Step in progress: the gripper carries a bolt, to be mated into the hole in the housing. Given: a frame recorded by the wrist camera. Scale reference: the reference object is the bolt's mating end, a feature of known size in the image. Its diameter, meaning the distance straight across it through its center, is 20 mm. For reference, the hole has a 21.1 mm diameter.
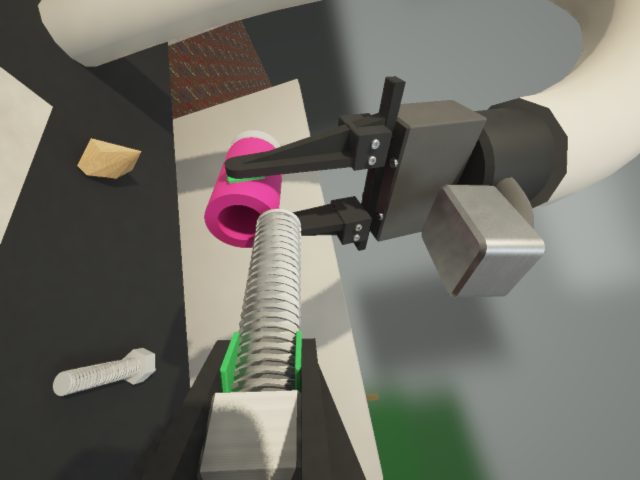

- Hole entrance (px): (241, 223)
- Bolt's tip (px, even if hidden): (279, 224)
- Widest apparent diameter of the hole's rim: 48 px
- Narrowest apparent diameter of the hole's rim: 34 px
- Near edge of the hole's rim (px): (243, 205)
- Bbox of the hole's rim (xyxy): [217, 205, 265, 239]
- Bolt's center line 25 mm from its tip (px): (275, 268)
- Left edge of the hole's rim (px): (217, 219)
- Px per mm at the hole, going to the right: 2.3
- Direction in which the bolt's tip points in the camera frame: [-0.05, -0.70, 0.71]
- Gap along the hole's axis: 1.7 mm
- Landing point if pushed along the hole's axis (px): (279, 222)
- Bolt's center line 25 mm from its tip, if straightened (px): (275, 268)
